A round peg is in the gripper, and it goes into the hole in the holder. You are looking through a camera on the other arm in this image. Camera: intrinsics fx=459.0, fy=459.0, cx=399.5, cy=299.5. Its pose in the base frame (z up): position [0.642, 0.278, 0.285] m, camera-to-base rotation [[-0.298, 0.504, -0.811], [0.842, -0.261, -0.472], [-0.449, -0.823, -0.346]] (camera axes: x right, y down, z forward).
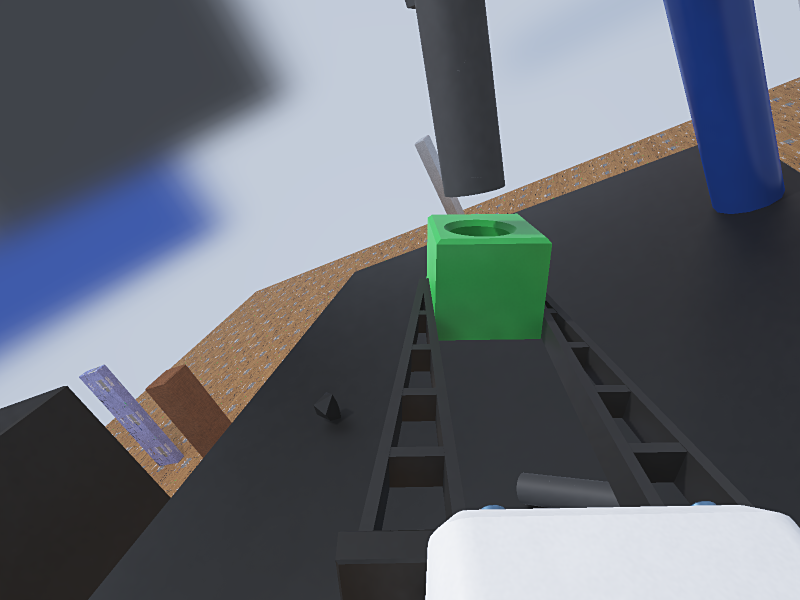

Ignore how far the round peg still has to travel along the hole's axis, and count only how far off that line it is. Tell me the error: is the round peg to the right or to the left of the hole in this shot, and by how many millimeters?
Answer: To the left, 2.6 millimeters
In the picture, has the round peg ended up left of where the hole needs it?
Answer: Yes
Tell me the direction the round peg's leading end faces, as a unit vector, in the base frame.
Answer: [0.14, -0.24, -0.96]
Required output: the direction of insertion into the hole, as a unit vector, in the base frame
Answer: [0.16, -0.41, -0.90]
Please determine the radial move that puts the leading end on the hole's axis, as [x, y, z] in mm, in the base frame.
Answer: [0.9, 2.6, -1.0]
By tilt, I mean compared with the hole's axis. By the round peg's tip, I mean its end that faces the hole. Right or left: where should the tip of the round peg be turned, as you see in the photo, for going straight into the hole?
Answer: left
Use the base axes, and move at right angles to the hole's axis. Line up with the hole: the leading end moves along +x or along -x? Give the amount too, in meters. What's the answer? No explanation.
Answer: 0.0009 m +x
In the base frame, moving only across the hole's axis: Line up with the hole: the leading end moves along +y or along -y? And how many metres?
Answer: 0.0026 m +y
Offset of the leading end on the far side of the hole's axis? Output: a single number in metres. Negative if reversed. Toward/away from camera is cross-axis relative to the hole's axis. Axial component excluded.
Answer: 0.0013
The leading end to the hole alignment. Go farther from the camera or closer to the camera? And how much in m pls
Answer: 0.0013 m closer
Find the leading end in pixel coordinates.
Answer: (474,190)
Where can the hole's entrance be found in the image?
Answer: (479,227)
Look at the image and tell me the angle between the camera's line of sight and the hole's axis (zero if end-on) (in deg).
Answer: 77
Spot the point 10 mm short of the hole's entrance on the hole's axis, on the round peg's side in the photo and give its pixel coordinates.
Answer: (481,198)
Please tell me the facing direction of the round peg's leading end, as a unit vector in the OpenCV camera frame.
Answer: [0.19, 0.93, 0.33]
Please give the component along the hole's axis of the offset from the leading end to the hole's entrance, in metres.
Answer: 0.0126
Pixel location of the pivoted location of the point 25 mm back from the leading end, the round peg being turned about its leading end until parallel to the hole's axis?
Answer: (478,112)
